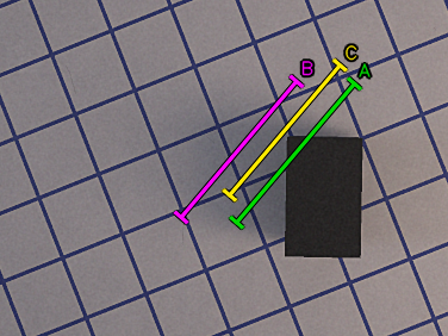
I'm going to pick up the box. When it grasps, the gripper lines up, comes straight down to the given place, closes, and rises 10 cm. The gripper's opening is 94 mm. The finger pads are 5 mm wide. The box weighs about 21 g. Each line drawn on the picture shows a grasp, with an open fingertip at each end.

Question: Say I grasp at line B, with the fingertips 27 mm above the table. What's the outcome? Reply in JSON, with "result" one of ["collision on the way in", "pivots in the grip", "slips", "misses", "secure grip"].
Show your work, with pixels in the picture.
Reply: Open fingertips: (181, 217) and (296, 81)
Way in: clear.
Between the pads: nothing. They close 13 mm to the side of it.
Answer: {"result": "misses"}
